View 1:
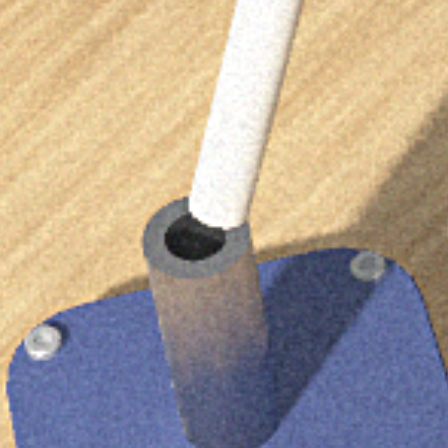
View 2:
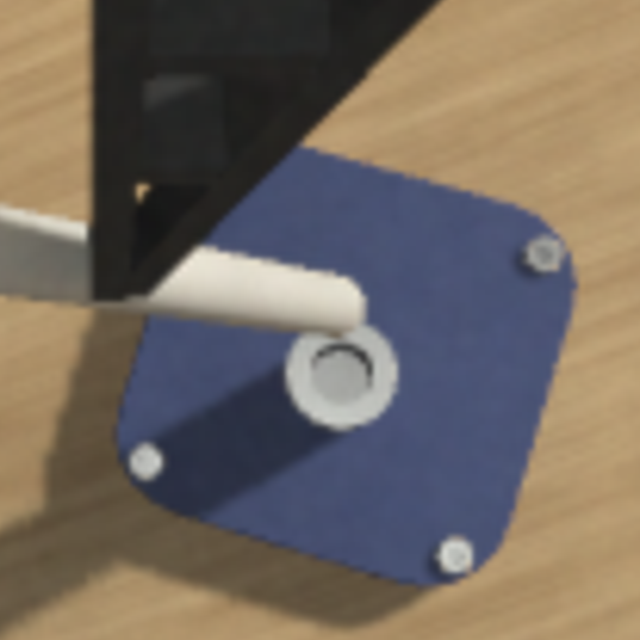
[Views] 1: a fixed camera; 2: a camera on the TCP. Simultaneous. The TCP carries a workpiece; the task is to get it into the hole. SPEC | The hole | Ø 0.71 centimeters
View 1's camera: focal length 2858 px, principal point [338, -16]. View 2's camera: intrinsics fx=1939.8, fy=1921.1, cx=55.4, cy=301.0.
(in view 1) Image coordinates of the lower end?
[219, 207]
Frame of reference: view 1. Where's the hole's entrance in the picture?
[196, 236]
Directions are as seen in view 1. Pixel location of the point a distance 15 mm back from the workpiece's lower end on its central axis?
[246, 96]
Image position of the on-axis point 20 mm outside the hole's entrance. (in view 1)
[172, 114]
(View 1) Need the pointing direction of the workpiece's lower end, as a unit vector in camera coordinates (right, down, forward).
[-0.21, 0.81, 0.55]
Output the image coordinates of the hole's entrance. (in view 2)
[341, 373]
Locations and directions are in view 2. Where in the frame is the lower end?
[334, 306]
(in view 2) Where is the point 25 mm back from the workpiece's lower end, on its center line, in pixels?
[243, 291]
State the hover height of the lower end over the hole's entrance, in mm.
11 mm
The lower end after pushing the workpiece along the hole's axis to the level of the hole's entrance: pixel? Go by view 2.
[333, 314]
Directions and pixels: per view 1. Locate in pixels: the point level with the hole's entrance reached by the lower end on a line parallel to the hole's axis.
[231, 271]
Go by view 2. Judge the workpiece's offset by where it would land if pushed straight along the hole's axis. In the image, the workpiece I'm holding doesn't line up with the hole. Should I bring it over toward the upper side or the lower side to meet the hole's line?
lower
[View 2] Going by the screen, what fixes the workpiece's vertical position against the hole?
Bring it lower
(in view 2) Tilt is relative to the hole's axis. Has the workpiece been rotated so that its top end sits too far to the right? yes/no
no
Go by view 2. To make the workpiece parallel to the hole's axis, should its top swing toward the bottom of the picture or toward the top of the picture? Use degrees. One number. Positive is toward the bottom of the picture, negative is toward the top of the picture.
-1
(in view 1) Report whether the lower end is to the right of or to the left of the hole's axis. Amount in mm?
Right, 3 mm
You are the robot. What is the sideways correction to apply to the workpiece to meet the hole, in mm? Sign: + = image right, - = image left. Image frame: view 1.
-3 mm
